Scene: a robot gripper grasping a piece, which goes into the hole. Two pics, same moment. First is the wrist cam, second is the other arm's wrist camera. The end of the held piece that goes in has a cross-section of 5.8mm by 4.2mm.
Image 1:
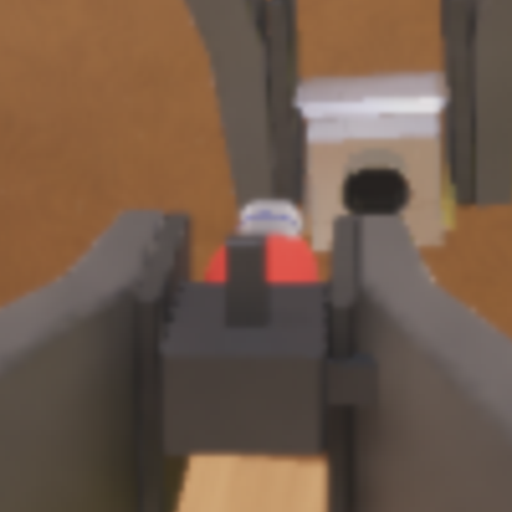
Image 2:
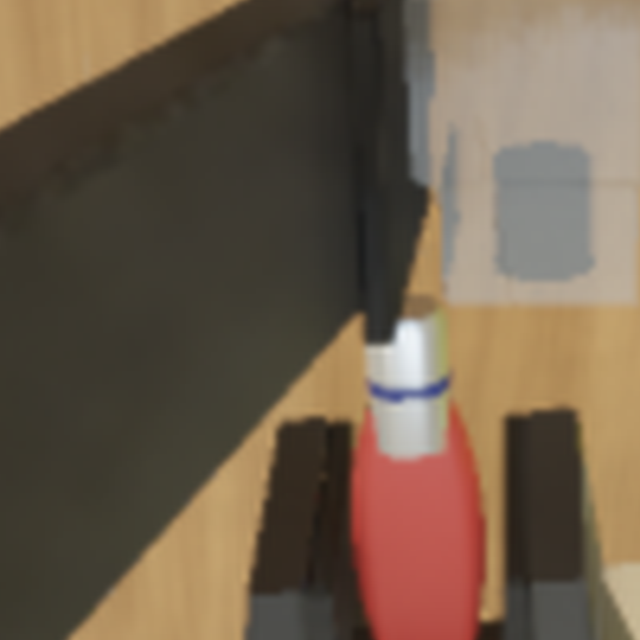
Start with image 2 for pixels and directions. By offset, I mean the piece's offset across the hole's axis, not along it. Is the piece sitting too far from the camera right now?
Yes
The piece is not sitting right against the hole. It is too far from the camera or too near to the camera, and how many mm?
Too far from the camera, by 2.0 mm.
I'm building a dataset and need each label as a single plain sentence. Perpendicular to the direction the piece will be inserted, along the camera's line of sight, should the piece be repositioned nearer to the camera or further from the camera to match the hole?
It should be repositioned nearer to the camera.
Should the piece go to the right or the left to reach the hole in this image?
The right
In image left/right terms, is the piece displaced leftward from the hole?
Yes
